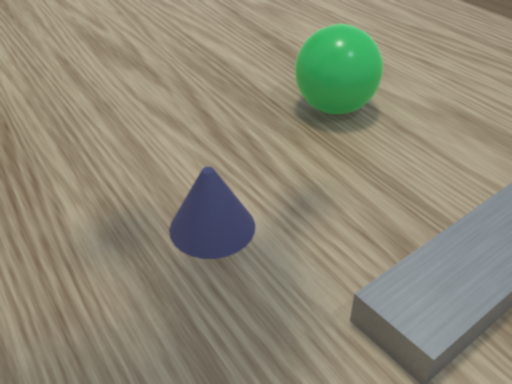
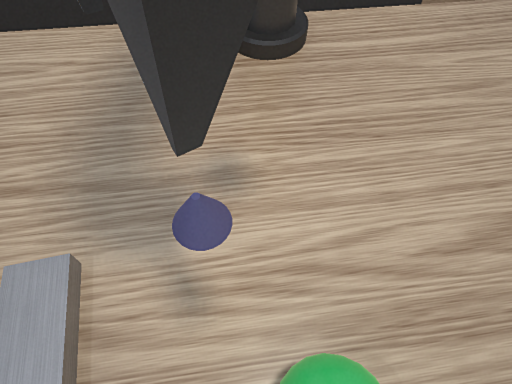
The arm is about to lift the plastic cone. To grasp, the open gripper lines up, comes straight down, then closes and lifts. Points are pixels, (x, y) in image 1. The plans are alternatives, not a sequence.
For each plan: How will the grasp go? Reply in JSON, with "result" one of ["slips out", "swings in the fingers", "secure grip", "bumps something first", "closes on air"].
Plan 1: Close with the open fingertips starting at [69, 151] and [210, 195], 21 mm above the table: {"result": "bumps something first"}
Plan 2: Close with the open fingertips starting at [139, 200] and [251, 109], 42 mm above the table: {"result": "closes on air"}
